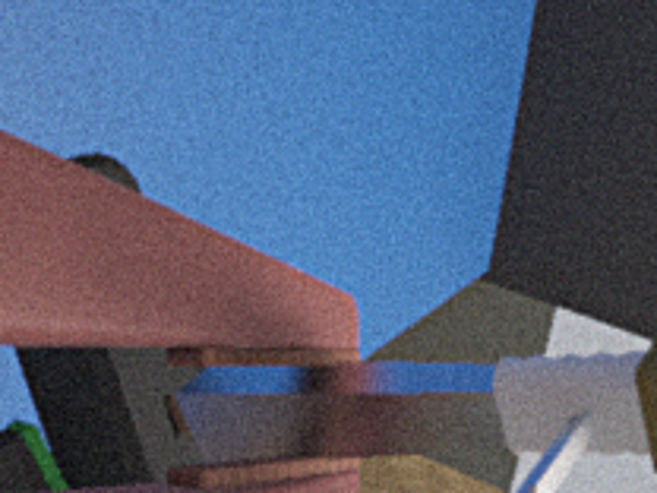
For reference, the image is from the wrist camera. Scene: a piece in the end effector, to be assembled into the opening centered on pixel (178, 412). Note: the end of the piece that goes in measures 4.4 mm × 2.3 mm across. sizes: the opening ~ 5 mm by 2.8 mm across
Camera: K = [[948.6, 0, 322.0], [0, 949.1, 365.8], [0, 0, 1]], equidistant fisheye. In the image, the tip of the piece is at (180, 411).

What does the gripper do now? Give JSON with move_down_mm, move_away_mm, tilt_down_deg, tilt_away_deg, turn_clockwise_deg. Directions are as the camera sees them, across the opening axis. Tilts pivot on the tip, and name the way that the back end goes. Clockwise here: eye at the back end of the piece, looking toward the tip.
{"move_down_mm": 0.1, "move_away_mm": 7.7, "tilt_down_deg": 2, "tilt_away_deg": 1, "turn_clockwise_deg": 5}
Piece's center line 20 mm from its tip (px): (335, 409)
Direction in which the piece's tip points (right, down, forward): [-0.76, 0.04, 0.65]
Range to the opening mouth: 10.7 cm
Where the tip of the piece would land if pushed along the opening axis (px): (124, 408)
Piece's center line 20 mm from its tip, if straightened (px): (337, 419)
